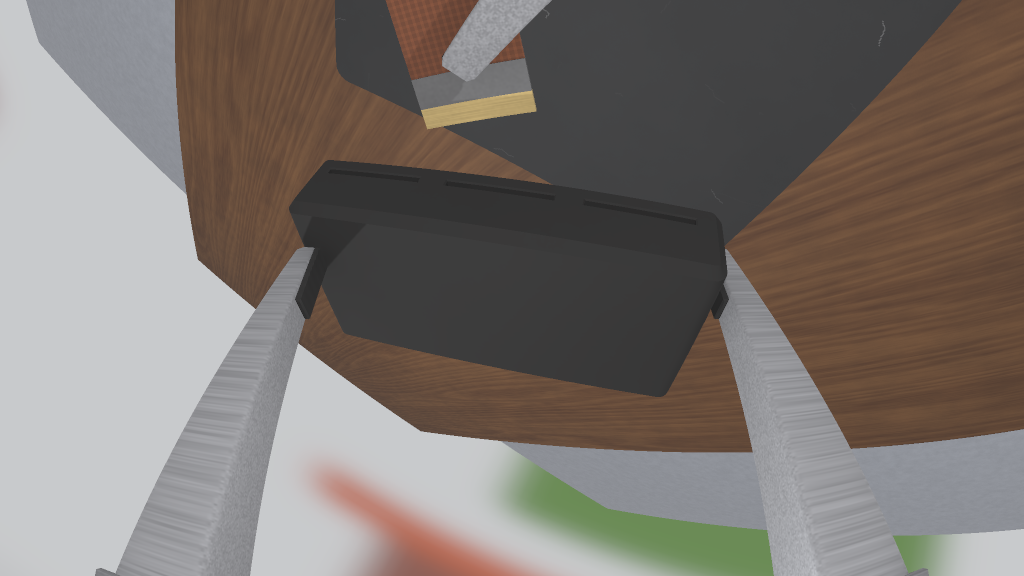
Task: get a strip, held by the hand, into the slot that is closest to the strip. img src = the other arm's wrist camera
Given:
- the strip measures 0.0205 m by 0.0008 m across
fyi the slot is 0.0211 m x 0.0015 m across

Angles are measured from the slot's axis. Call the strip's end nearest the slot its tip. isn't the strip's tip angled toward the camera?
yes
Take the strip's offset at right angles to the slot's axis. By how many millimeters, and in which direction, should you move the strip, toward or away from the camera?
4.6 mm toward the camera
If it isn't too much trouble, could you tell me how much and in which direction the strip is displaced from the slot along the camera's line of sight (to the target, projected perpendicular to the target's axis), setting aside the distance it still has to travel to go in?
4.6 mm away from the camera
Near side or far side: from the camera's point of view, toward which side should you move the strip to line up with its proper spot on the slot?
Near side
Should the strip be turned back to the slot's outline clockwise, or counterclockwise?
clockwise
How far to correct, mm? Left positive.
-2.8 mm
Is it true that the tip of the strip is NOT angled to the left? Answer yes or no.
yes
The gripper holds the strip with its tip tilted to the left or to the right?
The tip is tilted to the right.
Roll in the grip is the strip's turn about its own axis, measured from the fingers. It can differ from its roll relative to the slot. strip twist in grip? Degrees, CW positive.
+9°
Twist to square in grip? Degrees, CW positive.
-9°
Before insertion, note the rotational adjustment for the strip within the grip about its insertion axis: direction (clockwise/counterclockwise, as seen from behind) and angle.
Counterclockwise, 9°
